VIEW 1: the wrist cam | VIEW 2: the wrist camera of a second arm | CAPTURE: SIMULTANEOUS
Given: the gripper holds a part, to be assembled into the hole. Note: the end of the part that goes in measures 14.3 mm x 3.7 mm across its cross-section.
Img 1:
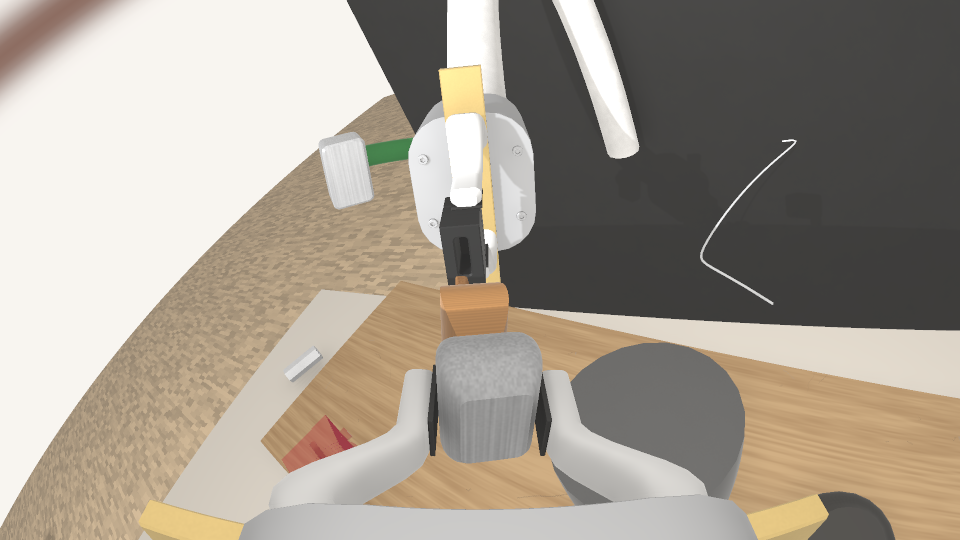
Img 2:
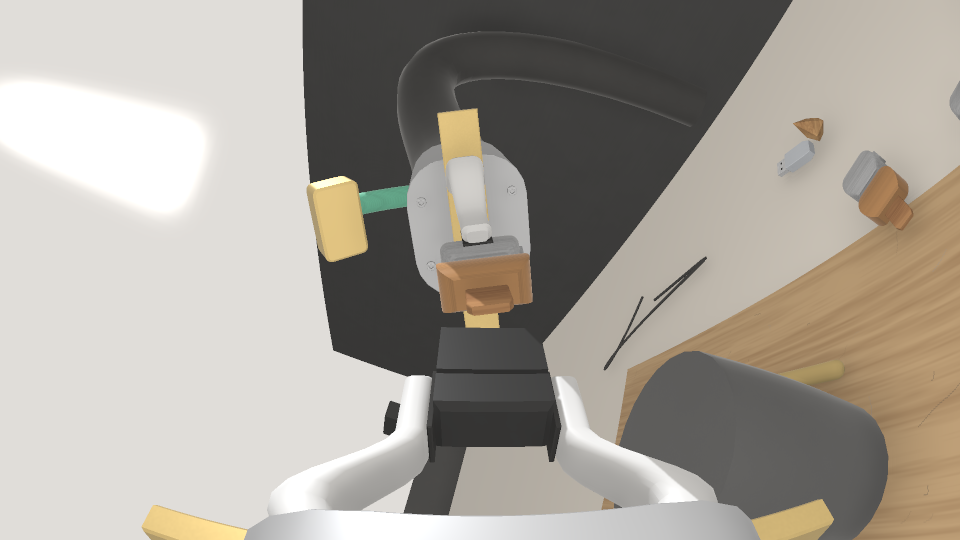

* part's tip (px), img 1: (460, 291)
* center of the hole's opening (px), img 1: (463, 257)
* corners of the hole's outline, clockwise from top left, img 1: (453, 238), (467, 237), (472, 275), (459, 275)
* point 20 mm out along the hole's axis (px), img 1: (460, 289)
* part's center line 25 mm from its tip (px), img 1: (472, 339)
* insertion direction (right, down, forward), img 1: [0.01, -0.53, 0.85]
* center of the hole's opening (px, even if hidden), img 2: (489, 349)
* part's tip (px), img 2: (491, 309)
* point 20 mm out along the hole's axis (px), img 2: (487, 309)
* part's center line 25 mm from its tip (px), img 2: (485, 283)
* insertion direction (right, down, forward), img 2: [0.01, 0.44, -0.90]
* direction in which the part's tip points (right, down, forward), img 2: [0.06, 0.27, -0.96]
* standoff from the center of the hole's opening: 19.5 mm
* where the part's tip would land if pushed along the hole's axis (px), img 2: (493, 348)
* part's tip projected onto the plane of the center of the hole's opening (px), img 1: (462, 259)
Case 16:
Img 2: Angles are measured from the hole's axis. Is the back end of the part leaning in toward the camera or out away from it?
away
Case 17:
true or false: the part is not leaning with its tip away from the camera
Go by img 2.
true
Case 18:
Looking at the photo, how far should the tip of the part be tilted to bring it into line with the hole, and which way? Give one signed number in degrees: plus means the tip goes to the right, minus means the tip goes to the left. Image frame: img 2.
-3.2°
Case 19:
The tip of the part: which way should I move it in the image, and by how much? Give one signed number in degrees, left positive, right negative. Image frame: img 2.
3.2°
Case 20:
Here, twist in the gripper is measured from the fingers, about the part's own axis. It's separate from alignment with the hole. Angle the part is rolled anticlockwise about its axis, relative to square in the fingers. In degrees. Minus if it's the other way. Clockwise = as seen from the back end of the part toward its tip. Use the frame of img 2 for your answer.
0.4
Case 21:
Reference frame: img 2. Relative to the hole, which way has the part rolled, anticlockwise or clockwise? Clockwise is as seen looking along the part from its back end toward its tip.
clockwise
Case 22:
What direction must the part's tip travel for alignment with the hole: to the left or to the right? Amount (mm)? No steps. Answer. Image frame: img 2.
1.1 mm left
